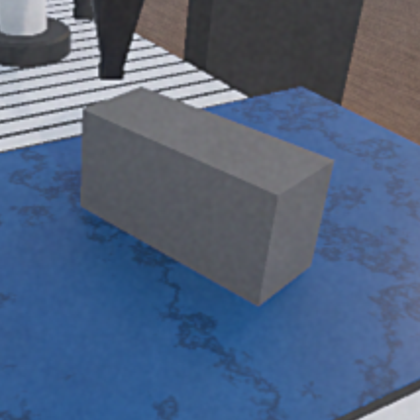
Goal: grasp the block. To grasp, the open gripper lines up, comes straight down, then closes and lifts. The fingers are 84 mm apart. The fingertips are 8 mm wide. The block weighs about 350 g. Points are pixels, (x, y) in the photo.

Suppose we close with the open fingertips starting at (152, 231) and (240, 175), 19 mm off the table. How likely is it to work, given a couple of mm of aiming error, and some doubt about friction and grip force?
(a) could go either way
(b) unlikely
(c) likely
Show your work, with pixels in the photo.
Way in: clear.
The fingers overlap it by 45 mm from their tips.
Width at the pads: 48 mm
Once gripped, the pads press on it head-on.
Weight: about 350 g
Center of mass: (194, 185), 0 mm horizontally from the middle of where it's gripped
The pads can hold that.
Answer: c
